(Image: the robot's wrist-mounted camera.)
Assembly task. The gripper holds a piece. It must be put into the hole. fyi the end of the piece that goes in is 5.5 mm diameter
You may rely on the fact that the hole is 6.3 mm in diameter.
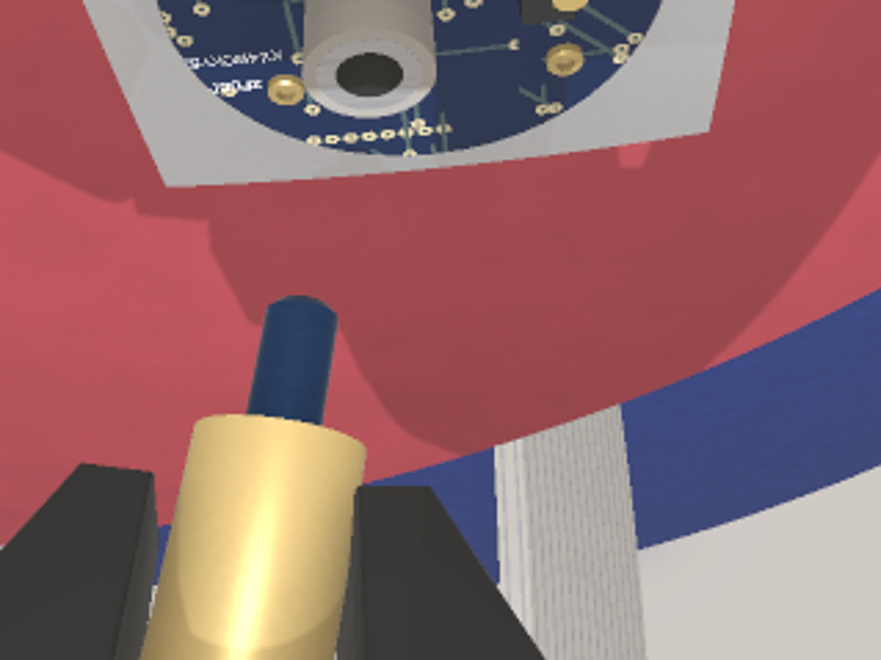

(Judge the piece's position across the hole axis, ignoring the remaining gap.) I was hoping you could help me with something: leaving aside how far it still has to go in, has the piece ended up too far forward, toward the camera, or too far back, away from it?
forward

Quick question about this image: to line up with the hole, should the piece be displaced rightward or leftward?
It should be displaced rightward.

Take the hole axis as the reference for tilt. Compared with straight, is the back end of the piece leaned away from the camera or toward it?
Away from the camera

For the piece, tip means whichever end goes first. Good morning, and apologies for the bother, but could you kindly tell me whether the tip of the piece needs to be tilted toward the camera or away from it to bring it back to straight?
Away

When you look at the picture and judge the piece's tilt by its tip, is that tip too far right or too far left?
The tip is too far right.

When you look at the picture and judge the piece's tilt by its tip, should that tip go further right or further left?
The tip should go further left.
